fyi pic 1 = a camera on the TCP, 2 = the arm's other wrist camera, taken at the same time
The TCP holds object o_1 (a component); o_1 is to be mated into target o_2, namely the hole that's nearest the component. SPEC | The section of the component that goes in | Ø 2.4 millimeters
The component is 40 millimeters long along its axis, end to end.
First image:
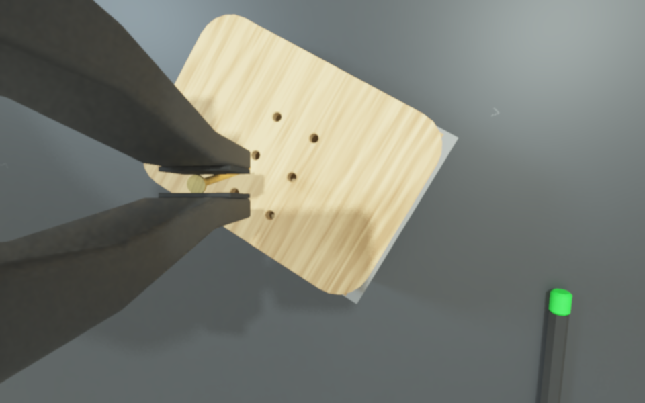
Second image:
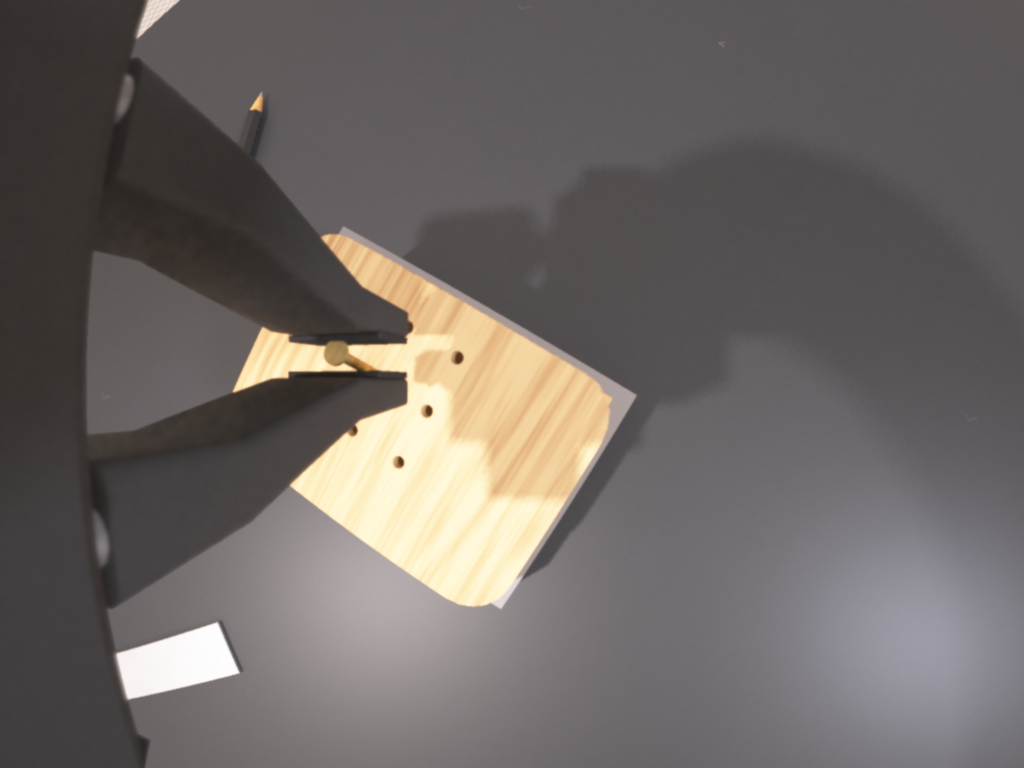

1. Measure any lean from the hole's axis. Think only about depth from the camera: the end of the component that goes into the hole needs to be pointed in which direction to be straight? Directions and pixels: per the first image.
Toward the camera
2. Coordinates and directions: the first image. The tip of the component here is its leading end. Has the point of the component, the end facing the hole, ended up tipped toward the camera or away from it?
Away from it
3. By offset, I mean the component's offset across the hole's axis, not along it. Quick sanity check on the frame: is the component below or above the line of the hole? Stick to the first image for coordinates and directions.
Below
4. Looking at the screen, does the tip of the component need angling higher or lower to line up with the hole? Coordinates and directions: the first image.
Lower
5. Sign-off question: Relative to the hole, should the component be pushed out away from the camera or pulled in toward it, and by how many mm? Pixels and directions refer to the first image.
Out away from the camera, 3.2 mm
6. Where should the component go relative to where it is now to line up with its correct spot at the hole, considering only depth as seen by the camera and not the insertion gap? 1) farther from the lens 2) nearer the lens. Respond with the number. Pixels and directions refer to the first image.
1
